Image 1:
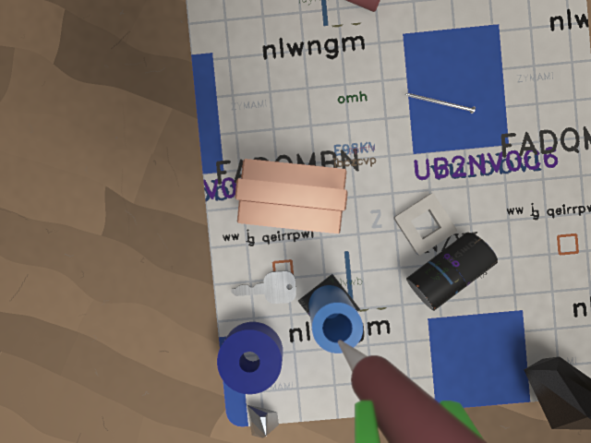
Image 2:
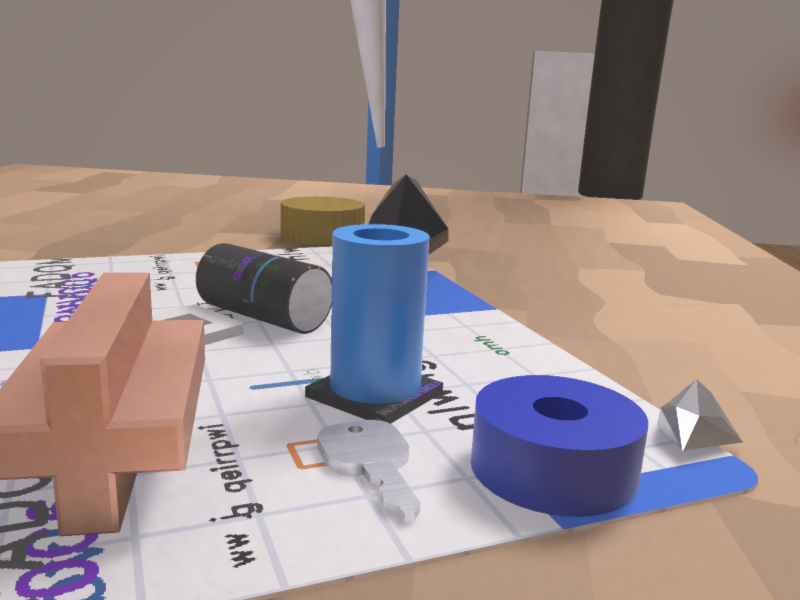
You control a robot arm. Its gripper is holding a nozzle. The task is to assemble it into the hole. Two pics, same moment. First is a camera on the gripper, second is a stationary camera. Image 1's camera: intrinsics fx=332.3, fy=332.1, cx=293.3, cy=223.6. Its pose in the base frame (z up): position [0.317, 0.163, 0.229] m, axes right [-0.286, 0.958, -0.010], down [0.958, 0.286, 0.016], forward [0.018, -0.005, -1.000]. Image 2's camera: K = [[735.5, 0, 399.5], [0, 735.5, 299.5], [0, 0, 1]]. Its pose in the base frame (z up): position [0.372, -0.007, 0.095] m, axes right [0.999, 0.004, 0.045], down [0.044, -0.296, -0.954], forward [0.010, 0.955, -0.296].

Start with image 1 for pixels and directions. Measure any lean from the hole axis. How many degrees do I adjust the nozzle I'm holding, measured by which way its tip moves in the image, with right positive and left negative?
8°

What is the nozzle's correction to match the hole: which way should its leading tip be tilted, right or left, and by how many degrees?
Right, 8 degrees

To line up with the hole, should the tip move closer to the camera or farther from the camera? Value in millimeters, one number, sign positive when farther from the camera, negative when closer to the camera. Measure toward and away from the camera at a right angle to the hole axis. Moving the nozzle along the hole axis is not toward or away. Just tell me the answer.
1.9

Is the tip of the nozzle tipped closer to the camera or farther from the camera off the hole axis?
Farther

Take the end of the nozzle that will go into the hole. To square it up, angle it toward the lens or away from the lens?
Toward the lens
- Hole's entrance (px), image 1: (337, 328)
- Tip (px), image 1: (340, 342)
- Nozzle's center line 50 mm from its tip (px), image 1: (379, 384)
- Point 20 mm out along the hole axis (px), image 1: (342, 341)
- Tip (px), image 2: (381, 147)
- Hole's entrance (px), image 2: (381, 234)
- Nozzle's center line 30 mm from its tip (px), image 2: (371, 32)
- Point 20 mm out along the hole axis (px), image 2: (383, 163)
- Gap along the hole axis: 24.7 mm
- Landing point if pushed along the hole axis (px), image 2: (377, 235)
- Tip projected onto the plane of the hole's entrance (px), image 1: (334, 325)
